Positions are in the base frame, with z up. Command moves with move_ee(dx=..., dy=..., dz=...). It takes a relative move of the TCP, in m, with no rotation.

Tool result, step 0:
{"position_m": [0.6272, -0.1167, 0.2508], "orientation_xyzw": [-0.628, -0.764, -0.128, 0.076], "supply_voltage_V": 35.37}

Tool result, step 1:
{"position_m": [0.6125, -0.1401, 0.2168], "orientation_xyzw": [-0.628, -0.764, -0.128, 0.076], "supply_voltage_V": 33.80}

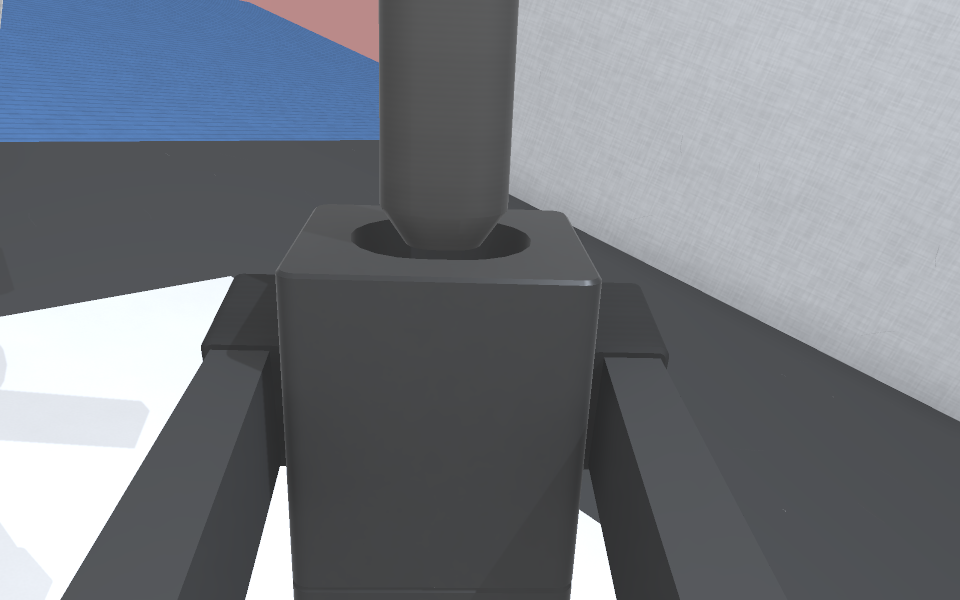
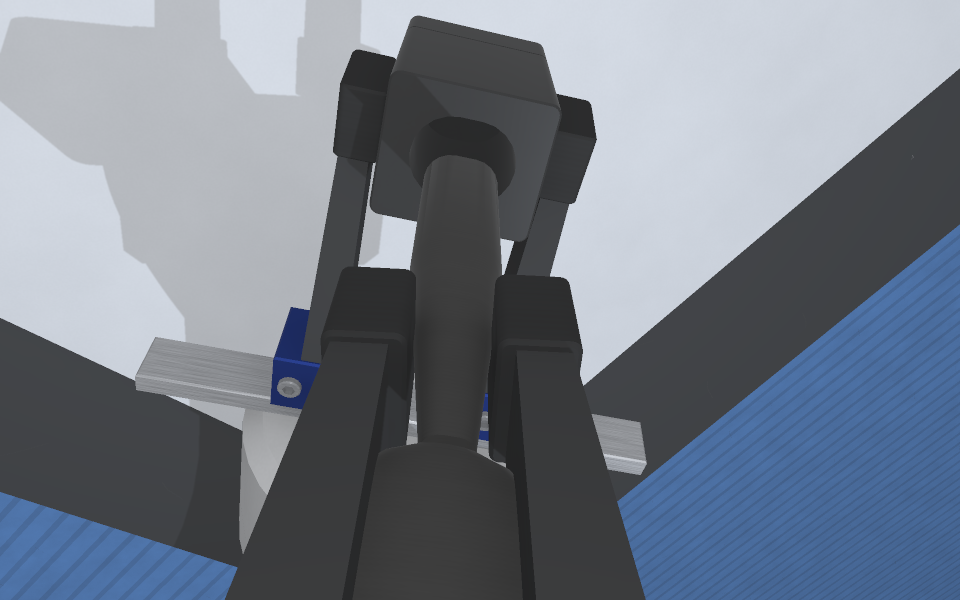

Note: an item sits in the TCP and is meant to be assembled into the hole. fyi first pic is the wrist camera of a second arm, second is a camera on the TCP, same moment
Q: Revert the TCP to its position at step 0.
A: move_ee(dx=0.0147, dy=0.0234, dz=0.0340)
